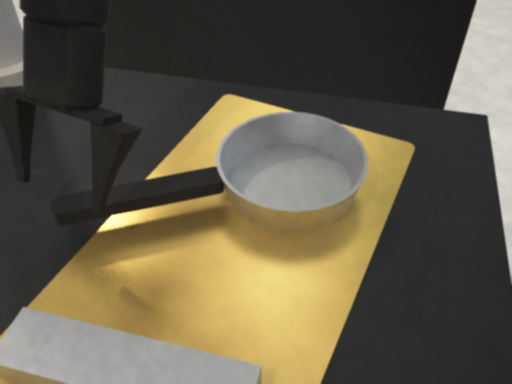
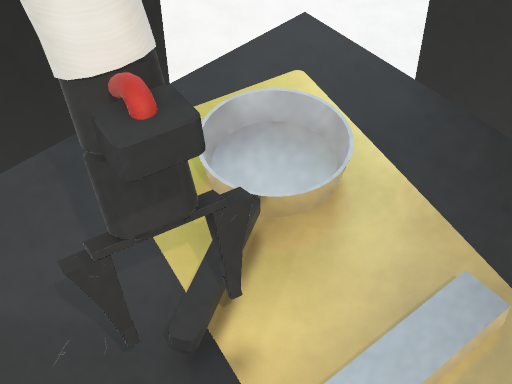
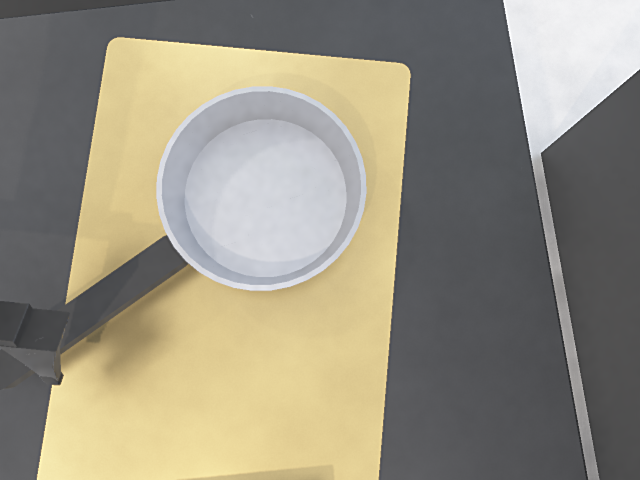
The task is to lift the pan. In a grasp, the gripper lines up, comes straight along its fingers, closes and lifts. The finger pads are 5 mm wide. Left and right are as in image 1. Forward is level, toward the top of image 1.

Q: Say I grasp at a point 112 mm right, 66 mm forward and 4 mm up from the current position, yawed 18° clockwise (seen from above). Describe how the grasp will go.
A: The fingers miss it, and close on air.

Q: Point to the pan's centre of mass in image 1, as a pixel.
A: (277, 177)
